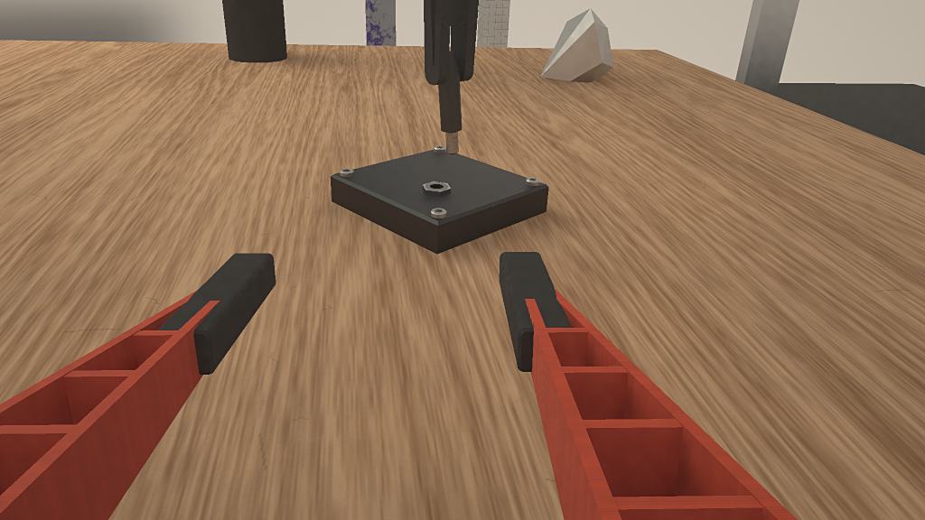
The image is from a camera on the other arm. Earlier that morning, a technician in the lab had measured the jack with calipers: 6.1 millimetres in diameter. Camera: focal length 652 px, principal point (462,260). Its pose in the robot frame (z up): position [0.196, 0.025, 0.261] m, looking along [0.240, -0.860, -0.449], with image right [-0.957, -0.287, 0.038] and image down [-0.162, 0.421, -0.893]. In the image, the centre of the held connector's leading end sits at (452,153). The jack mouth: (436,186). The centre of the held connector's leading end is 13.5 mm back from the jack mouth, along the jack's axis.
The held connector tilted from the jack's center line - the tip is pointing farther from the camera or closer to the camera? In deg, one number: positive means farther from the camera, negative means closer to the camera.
2
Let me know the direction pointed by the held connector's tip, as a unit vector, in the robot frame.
[-0.07, -0.06, -1.00]
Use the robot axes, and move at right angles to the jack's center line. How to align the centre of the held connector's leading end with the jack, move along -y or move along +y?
+y
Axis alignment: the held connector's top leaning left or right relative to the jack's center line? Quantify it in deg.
left, 5°
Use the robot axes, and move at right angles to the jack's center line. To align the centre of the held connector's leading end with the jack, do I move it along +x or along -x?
+x
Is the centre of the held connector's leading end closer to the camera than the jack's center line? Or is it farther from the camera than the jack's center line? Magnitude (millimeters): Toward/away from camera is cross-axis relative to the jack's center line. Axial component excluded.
farther, 7 mm
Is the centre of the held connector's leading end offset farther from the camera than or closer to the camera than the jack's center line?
farther
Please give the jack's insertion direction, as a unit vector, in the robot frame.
[0.00, 0.00, -1.00]
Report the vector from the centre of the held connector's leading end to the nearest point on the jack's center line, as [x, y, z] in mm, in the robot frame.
[4.5, 8.3, 0.0]
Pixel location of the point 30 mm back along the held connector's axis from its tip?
(449,85)
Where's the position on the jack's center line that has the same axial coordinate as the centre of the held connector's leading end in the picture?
(437,157)
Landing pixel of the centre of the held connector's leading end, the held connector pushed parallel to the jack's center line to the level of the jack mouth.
(451,181)
